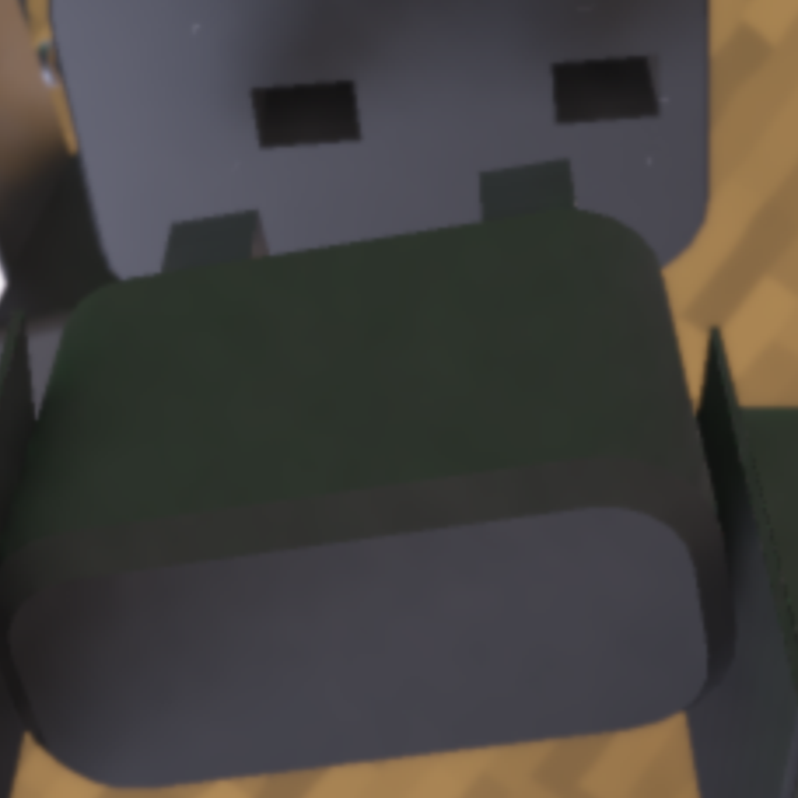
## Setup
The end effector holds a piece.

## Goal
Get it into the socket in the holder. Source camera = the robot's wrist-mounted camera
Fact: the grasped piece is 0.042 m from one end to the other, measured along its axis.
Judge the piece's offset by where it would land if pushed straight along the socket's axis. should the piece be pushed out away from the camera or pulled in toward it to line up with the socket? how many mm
pulled in toward the camera, 3.6 mm
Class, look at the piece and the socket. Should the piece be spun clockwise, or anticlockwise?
clockwise
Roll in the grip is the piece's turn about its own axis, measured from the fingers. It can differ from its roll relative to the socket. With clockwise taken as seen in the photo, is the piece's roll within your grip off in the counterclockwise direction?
Yes
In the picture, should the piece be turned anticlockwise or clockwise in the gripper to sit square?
clockwise
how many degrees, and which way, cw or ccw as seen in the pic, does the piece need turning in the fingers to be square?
13° cw
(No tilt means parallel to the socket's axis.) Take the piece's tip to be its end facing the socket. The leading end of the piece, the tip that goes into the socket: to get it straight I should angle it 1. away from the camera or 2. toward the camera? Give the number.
2
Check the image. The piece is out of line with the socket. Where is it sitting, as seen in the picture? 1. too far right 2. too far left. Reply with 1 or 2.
2
